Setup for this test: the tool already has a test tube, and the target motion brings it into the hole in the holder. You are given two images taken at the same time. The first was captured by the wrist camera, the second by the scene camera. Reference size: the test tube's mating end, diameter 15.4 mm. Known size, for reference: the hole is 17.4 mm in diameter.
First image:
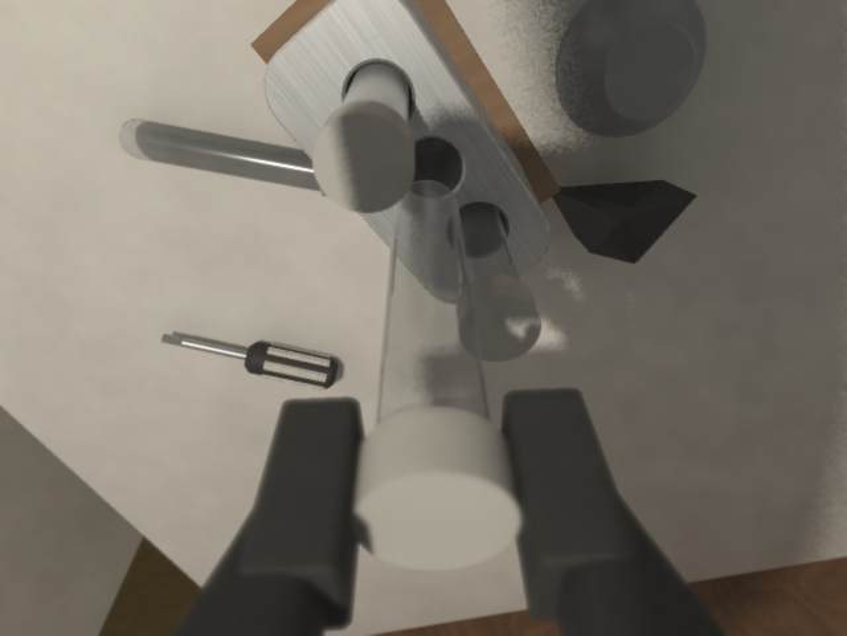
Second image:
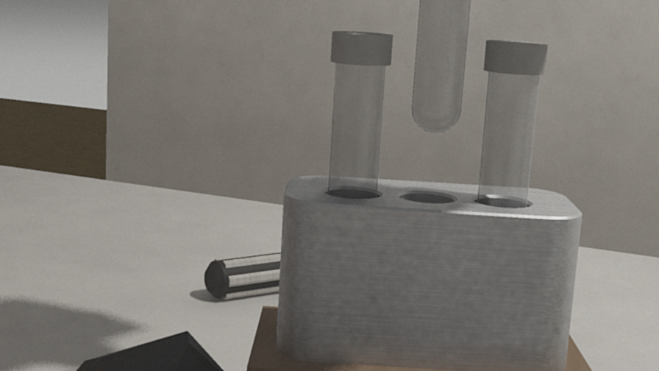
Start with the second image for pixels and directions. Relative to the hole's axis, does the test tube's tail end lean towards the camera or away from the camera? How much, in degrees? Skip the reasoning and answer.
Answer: 0°
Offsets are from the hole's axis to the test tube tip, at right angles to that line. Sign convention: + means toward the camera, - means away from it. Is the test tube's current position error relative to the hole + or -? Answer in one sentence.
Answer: The error is -.
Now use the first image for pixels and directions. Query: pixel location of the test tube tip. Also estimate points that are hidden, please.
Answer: (426, 200)
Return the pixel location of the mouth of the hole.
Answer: (432, 170)
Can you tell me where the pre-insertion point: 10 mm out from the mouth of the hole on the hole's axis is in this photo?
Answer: (433, 183)
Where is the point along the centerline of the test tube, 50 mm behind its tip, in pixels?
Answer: (429, 318)
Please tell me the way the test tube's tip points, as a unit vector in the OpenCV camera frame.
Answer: [-0.02, -0.58, 0.81]
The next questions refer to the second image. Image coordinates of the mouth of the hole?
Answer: (427, 196)
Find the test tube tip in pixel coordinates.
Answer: (434, 133)
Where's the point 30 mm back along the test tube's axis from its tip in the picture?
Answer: (442, 35)
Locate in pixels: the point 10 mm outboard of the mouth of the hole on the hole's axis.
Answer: (429, 165)
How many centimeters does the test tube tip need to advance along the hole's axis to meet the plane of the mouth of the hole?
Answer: 1.98 cm
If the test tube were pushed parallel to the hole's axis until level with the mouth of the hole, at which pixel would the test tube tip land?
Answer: (429, 195)
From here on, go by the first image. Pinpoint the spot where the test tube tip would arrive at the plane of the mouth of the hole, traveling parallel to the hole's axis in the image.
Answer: (424, 171)
